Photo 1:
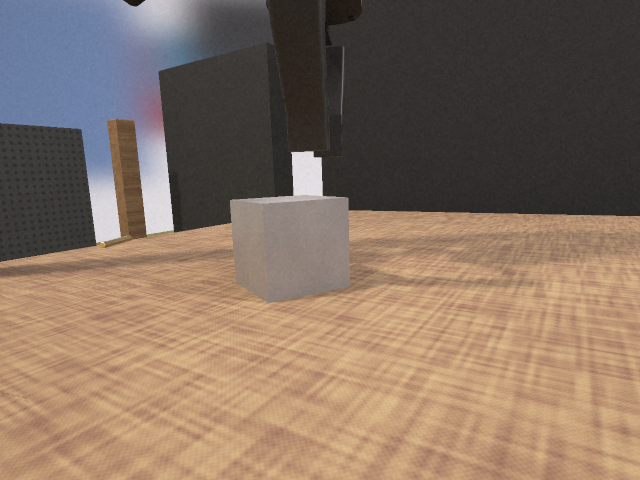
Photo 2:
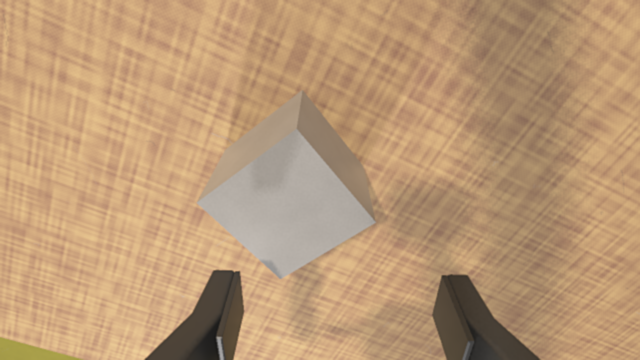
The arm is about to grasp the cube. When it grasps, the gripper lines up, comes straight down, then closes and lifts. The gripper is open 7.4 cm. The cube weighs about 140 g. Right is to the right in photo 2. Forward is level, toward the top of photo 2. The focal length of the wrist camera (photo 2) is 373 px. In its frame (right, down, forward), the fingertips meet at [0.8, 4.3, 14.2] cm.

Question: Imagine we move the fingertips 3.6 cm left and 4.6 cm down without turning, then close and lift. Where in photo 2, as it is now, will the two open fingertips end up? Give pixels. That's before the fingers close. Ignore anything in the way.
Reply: [185, 221] and [336, 224]

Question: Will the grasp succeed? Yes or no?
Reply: No
